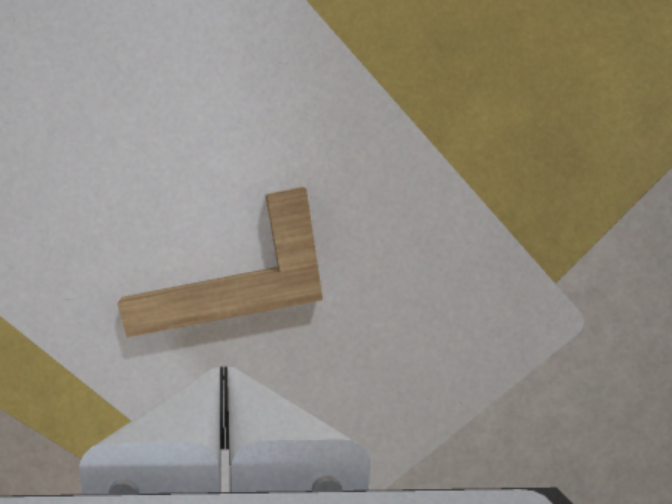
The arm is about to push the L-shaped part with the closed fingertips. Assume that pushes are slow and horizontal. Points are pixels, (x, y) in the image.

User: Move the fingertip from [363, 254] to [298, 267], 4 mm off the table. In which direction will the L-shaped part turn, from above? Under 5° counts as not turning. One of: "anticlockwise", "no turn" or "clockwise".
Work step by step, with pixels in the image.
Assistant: In the image, it goes mostly left.
The center of mass is at [238, 280].
The push's line passes through the center of mass.
Pushing left, through the center of mass, slides it with almost no turn.
Answer: no turn
